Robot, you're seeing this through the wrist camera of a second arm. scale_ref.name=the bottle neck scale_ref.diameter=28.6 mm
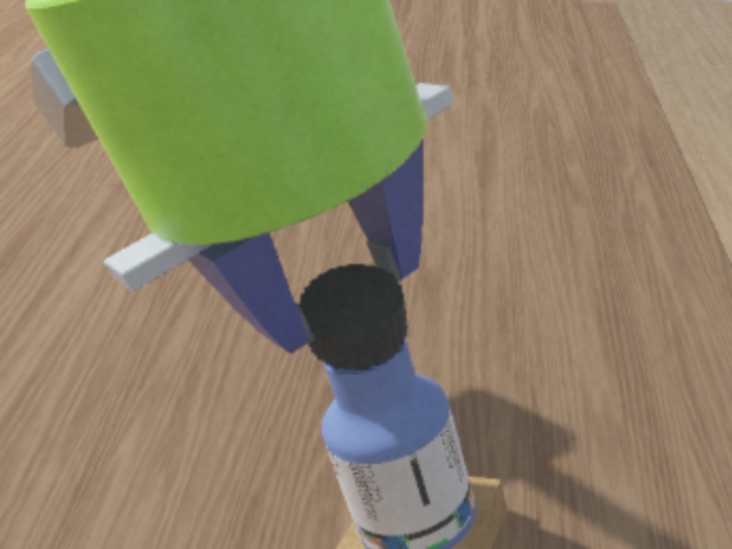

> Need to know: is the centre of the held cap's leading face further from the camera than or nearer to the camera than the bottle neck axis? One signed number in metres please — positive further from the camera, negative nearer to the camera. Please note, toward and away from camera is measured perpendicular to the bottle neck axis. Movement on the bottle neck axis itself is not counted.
-0.001
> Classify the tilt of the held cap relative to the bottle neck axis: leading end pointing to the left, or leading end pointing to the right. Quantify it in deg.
left, 4°
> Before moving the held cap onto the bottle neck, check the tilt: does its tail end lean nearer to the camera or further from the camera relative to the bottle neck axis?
nearer
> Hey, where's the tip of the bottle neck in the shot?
(364, 348)
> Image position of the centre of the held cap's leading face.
(357, 332)
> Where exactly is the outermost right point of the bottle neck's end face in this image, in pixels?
(403, 336)
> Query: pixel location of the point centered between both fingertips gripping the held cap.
(348, 307)
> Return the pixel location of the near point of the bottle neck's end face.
(370, 368)
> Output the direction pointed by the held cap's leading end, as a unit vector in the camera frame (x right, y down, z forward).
[0.04, 0.66, 0.75]
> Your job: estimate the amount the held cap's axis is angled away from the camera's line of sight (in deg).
44°
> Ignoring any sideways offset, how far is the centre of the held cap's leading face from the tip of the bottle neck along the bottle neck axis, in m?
0.007 m
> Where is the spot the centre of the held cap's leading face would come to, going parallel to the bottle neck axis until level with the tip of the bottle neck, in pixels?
(363, 350)
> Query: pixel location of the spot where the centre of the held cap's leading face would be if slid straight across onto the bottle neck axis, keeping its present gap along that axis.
(358, 330)
